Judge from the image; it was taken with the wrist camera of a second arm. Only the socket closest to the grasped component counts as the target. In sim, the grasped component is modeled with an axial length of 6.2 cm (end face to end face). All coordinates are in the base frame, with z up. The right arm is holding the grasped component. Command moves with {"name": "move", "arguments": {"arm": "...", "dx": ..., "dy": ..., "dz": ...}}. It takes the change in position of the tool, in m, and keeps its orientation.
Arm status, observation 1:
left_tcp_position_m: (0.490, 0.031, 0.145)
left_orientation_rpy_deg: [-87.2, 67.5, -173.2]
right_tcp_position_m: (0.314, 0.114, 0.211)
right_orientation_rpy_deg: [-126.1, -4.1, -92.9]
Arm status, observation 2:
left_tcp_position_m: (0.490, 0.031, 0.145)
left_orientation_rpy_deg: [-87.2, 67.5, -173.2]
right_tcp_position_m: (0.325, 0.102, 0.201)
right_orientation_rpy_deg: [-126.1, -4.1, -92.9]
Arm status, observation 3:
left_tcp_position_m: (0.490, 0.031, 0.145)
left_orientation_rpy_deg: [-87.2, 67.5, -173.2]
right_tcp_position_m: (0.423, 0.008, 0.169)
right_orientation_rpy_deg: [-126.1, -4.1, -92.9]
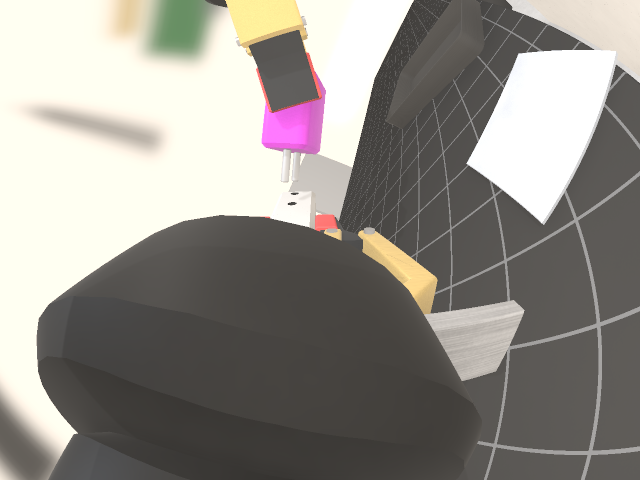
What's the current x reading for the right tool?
0.423
